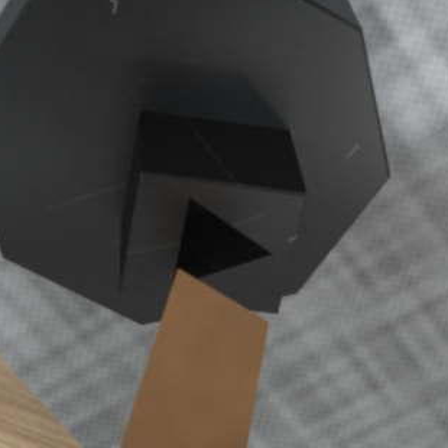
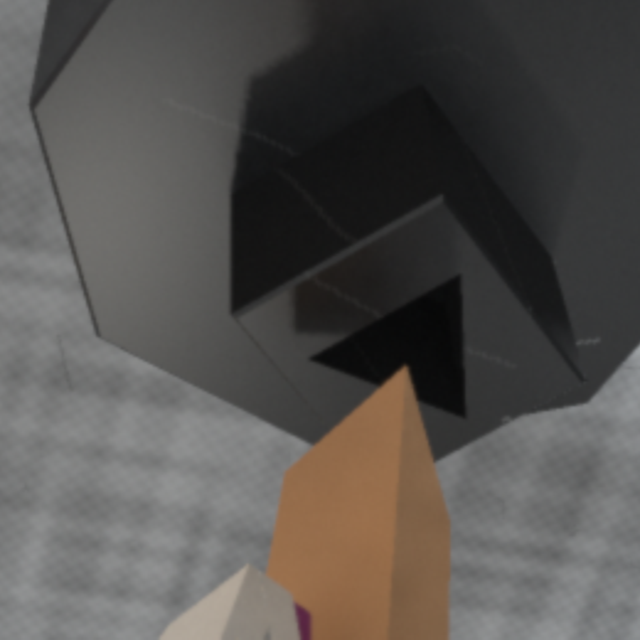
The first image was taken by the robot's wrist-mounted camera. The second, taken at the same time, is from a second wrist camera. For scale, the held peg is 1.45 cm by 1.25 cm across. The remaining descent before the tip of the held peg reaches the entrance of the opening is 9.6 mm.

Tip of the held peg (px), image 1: [209, 315]
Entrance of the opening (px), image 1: [211, 246]
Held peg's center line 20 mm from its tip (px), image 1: [181, 424]
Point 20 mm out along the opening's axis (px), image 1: [222, 346]
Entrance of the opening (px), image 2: [411, 351]
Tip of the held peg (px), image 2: [380, 453]
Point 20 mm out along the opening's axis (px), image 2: [438, 532]
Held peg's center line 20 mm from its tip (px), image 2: [365, 615]
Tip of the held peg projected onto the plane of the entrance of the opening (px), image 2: [370, 371]
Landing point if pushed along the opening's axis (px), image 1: [205, 269]
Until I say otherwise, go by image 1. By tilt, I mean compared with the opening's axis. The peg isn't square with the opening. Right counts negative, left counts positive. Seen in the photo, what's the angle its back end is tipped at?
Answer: 14°
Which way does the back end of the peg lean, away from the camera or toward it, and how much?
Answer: Toward the camera, 3 degrees.
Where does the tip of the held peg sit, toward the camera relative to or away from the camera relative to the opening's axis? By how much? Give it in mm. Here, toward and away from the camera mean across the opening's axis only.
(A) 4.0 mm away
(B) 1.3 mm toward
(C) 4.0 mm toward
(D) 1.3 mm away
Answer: A
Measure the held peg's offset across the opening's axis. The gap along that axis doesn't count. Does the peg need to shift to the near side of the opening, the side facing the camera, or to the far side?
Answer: near
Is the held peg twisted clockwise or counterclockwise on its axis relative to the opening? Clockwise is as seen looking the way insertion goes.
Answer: Counterclockwise
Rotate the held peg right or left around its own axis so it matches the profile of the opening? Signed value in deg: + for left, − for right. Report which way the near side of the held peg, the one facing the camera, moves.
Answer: -12
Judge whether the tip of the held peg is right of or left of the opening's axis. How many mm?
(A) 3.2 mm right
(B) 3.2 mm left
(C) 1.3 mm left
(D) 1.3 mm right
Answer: C
